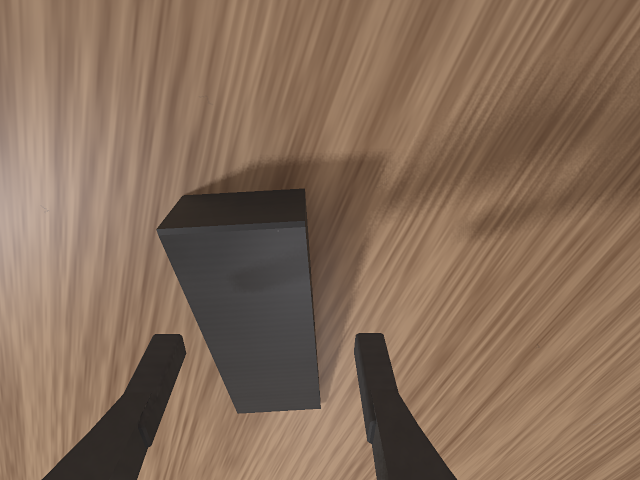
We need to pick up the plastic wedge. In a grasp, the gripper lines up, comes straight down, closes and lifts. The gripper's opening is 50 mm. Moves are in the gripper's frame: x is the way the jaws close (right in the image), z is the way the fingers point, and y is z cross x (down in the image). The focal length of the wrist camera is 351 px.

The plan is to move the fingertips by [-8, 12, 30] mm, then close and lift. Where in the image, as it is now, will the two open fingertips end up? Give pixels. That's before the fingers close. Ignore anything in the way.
[192, 306] and [322, 306]

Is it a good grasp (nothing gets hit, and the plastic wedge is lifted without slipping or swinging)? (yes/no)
yes

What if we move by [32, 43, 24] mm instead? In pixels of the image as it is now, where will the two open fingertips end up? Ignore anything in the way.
[295, 372] and [413, 371]

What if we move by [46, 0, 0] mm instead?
[339, 342] and [502, 341]

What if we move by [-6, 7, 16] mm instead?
[185, 323] and [331, 322]
